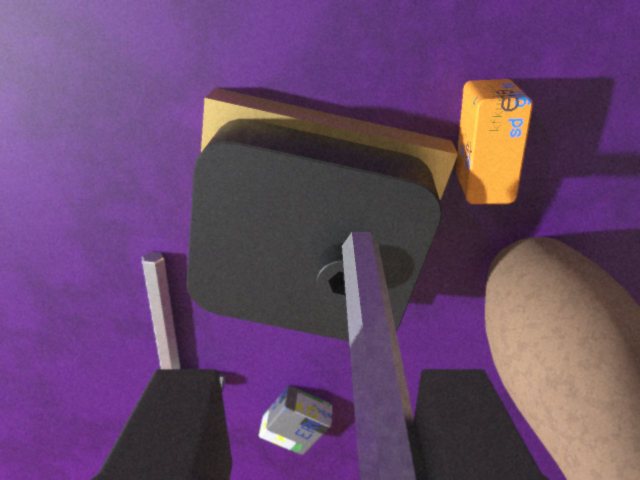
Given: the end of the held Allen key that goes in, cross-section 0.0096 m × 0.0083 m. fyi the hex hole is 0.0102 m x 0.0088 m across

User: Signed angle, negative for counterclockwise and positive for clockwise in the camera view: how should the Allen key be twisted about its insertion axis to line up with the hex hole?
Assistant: 11°

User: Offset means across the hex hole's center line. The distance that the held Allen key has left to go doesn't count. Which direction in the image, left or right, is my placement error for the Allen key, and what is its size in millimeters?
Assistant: Right, 4 mm

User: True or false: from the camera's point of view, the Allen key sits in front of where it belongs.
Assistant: True

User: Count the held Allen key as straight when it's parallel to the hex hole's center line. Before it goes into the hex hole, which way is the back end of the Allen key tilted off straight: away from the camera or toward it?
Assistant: The back end is tilted 2° toward the camera.

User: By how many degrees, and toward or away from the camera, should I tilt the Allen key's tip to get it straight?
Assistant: 2 degrees, toward the camera.

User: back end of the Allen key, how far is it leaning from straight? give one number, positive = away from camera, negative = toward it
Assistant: -2°

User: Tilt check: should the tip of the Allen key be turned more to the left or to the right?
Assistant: right

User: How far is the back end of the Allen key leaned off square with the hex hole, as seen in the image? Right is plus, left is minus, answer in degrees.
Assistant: 4°

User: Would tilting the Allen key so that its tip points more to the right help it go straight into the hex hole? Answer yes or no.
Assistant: yes
